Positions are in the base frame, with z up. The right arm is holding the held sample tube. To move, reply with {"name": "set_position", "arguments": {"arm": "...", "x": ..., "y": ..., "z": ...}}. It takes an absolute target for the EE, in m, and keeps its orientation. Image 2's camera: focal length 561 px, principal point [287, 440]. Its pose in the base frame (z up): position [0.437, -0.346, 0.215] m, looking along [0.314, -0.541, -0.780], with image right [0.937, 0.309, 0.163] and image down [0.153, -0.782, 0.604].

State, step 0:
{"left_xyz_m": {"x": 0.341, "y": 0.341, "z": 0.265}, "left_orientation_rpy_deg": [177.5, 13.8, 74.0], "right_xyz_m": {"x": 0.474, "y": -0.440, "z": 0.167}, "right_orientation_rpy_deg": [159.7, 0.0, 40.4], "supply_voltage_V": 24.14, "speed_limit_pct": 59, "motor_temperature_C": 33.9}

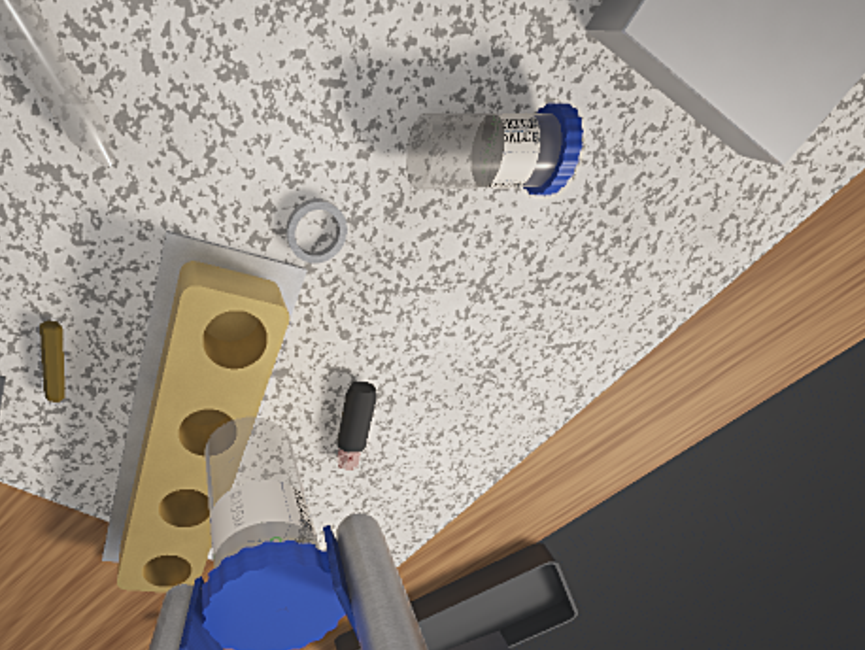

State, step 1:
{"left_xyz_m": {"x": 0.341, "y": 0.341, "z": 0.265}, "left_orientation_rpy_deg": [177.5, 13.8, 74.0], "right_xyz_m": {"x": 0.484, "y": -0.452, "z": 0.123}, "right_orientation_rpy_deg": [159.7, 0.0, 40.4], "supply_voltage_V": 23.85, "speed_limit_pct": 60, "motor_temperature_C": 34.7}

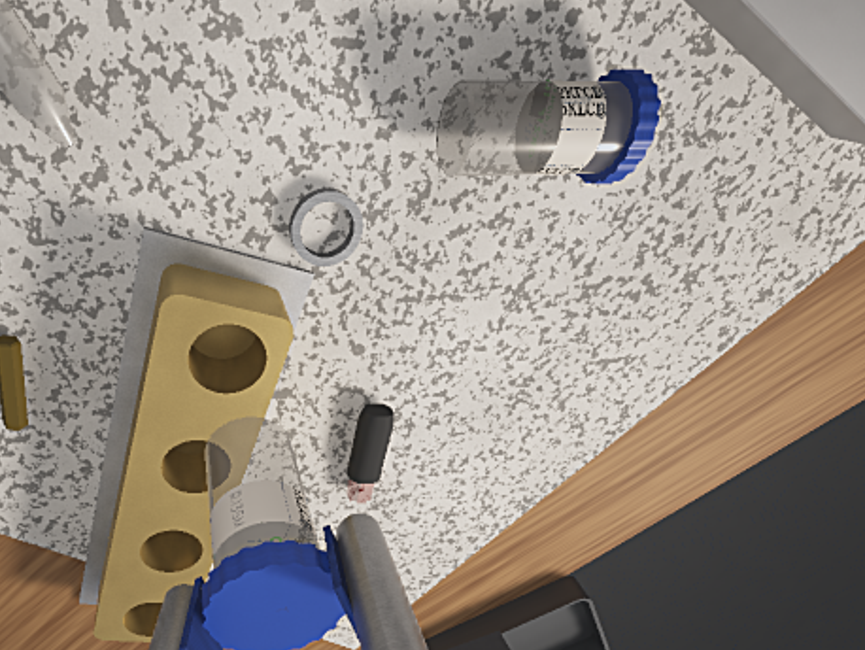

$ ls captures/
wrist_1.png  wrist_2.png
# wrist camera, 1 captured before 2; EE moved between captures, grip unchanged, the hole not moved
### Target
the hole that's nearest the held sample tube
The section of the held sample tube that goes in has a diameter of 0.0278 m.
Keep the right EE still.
{"name": "set_position", "arguments": {"arm": "right", "x": 0.484, "y": -0.452, "z": 0.123}}
